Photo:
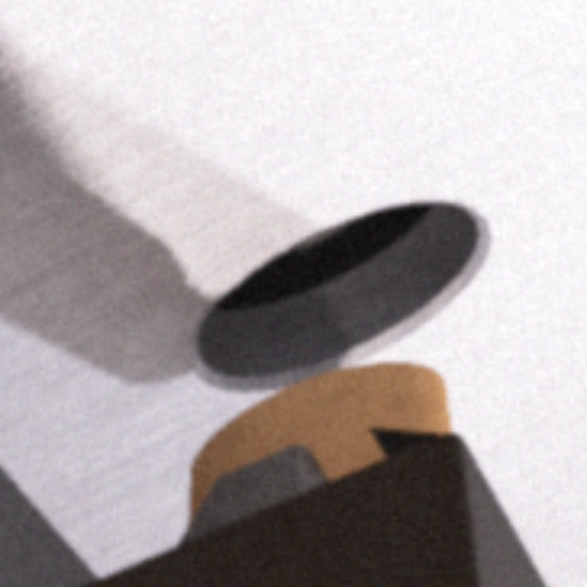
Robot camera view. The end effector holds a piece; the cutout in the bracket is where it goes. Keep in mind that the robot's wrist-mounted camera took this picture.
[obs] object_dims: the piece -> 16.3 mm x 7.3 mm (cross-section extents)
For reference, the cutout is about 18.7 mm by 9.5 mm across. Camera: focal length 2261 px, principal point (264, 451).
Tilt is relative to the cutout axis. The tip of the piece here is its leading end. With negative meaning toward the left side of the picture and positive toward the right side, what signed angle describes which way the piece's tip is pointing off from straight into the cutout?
+9°

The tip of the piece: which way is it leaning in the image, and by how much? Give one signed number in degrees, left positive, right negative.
-9°

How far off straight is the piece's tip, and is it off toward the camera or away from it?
12°, away from the camera

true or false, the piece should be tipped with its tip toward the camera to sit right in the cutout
true

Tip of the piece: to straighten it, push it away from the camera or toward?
Toward

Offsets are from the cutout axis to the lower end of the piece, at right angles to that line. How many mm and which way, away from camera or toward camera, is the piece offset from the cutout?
2.3 mm away from the camera.

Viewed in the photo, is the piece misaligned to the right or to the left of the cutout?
Left

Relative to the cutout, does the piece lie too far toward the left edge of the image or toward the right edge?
It lies too far toward the left edge.
